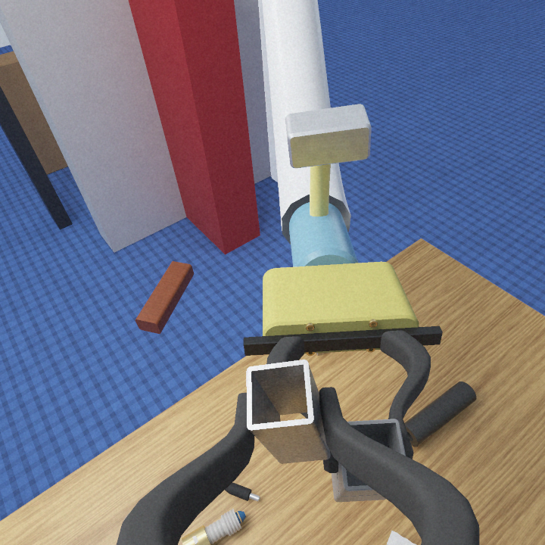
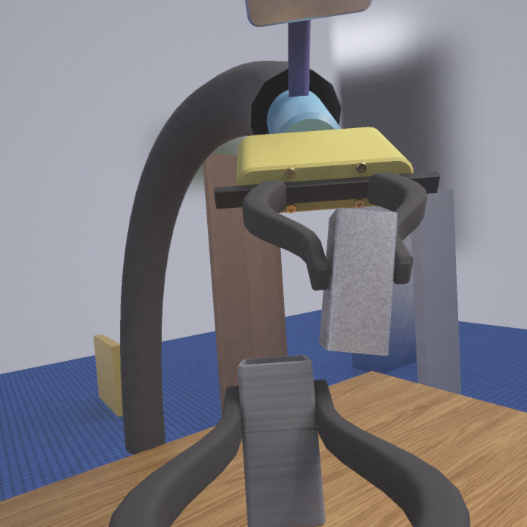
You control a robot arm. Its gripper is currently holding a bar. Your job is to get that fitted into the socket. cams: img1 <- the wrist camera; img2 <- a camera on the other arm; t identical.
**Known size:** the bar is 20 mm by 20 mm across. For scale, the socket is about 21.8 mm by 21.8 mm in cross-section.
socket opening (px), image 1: (372, 453)
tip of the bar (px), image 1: (302, 434)
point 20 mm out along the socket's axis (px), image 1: (381, 443)
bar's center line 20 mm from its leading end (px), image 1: (293, 419)
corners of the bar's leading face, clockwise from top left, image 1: (276, 411), (324, 406), (330, 459), (278, 464)
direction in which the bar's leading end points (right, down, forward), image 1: [0.21, 0.56, 0.80]
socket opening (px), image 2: (274, 359)
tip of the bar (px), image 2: (351, 349)
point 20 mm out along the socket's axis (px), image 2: (270, 304)
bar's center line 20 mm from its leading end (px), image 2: (355, 290)
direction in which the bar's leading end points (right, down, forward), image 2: [-0.09, 0.99, -0.07]
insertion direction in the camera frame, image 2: [0.07, 0.99, -0.13]
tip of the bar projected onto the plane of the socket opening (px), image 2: (352, 356)
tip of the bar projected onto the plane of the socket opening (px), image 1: (302, 435)

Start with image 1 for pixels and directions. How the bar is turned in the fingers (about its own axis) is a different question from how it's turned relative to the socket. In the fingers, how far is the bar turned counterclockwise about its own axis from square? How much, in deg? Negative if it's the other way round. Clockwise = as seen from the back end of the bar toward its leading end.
0

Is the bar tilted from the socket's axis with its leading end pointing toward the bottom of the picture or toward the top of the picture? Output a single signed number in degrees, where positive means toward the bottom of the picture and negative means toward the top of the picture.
+3

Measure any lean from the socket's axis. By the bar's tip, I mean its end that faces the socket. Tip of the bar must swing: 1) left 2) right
1

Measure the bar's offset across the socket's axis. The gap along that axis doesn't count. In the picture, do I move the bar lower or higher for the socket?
Move it lower in the picture.

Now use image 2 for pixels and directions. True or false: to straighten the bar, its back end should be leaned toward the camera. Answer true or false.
false
